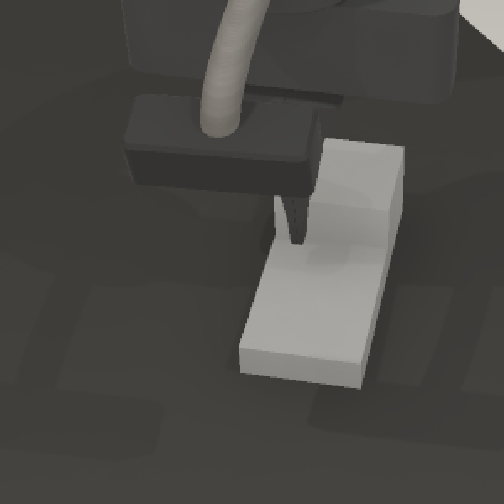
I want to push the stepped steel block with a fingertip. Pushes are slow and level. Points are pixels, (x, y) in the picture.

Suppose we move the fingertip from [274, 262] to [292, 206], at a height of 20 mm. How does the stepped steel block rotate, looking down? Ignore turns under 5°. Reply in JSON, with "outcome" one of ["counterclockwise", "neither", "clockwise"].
{"outcome": "clockwise"}
